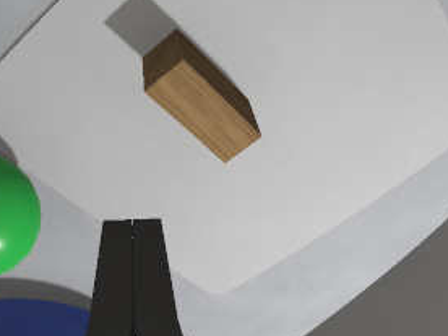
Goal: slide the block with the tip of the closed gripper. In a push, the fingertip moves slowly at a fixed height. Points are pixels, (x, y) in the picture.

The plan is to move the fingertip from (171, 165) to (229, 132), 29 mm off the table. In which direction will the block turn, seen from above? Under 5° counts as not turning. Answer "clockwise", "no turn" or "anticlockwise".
anticlockwise
